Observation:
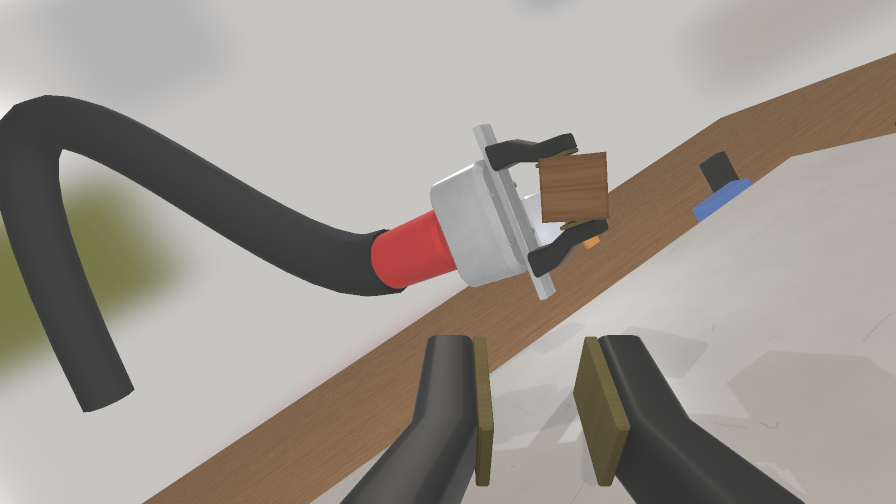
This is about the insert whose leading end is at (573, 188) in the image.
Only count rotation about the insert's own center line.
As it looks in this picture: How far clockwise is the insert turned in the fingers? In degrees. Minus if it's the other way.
18

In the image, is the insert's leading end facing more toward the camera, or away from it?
Toward

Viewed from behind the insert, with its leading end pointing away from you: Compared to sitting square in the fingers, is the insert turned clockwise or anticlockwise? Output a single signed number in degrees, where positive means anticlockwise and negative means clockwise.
18

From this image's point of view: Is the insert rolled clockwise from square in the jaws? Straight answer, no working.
Yes

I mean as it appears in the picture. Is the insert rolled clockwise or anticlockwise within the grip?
Clockwise
